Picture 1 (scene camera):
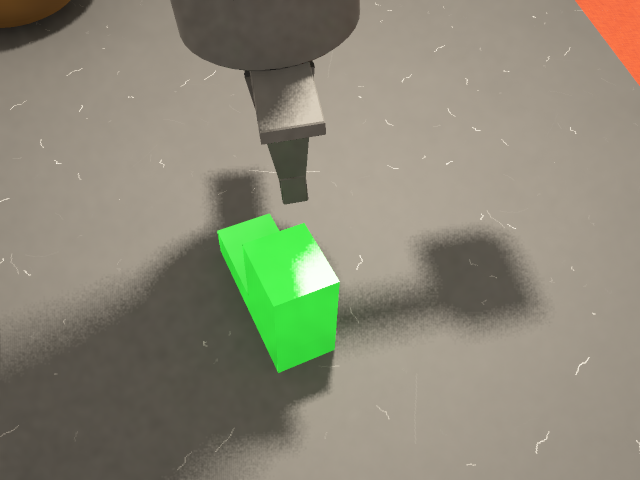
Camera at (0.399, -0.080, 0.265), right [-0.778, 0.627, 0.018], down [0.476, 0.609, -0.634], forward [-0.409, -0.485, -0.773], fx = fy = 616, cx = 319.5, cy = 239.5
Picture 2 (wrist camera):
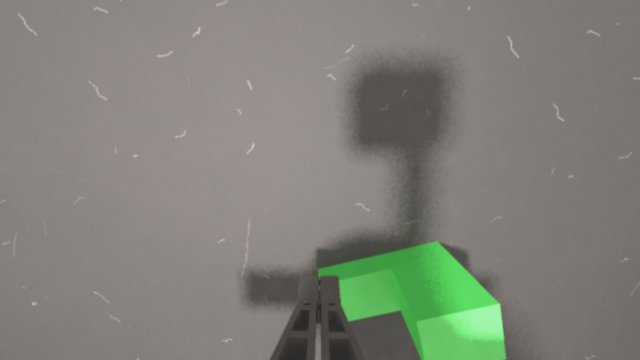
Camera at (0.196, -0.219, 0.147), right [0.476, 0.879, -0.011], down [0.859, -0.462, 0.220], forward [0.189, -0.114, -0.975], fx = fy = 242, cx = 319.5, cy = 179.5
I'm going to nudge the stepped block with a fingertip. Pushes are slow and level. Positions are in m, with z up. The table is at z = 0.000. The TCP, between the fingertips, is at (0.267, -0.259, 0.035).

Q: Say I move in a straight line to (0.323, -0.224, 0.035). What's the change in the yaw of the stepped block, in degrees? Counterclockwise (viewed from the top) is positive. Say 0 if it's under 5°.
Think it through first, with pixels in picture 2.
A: The push goes from (319, 285) to (423, 337).
In picture 2, it goes mostly right.
The center of mass is at (410, 294). Projected to the push's height, it's at (417, 308).
The push's line passes below the center of mass.
Pushing right, below the center of mass, turns it counterclockwise.
Answer: 17

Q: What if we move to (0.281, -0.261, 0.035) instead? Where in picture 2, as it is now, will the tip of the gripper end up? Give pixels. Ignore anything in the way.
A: (328, 305)

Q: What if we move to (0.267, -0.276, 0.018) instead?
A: (294, 278)

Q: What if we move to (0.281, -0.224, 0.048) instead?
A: (400, 295)

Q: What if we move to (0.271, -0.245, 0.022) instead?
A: (344, 266)

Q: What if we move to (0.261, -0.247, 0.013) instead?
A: (333, 245)

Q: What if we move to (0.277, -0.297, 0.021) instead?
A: (272, 310)

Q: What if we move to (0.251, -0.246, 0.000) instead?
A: (326, 221)
